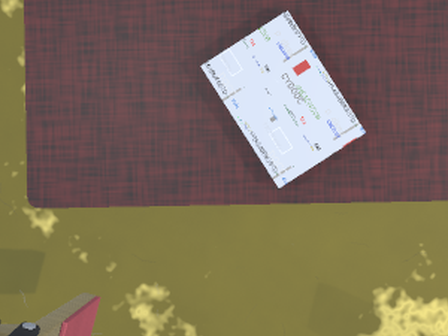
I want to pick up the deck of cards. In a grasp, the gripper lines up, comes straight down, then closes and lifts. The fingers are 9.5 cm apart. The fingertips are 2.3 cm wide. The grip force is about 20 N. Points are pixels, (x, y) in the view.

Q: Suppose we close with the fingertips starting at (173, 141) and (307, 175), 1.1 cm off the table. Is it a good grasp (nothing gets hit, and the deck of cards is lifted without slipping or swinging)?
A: No
